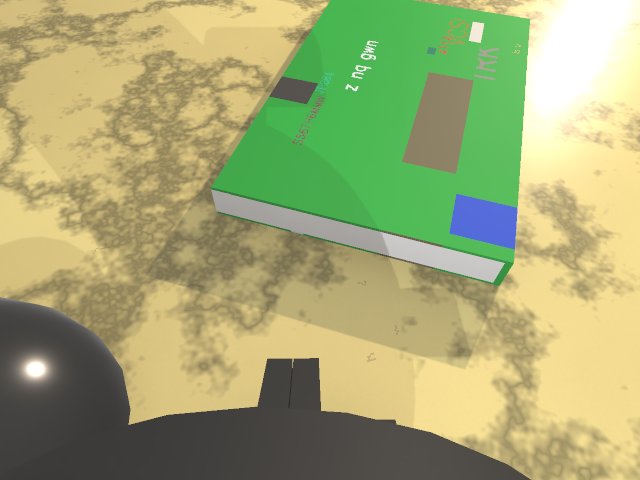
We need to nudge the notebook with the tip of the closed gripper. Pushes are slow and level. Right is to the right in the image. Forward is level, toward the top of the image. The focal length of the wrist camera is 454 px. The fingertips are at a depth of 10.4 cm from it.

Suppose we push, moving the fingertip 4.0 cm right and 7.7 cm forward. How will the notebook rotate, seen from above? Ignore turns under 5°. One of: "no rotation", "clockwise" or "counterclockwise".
counterclockwise

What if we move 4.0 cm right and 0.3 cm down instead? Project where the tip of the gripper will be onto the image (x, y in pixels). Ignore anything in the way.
(463, 404)

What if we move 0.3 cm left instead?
(278, 399)

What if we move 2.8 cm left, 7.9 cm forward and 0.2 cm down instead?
(218, 162)
